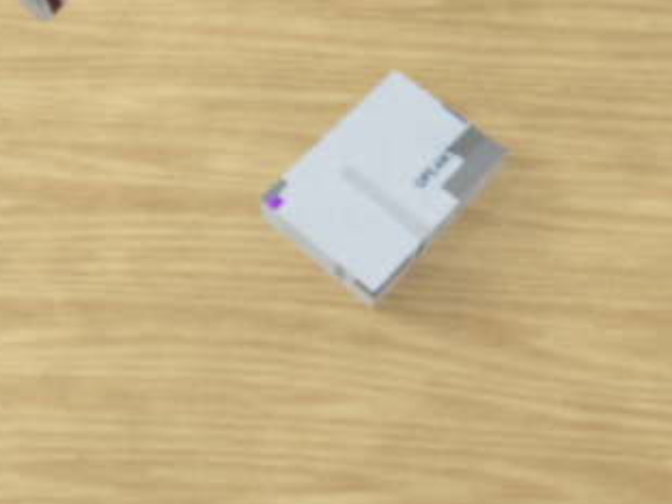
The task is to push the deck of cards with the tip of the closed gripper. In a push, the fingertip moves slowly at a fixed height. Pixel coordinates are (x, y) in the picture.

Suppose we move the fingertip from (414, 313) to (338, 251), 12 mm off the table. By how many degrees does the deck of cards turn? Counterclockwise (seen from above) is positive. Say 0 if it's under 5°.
-23
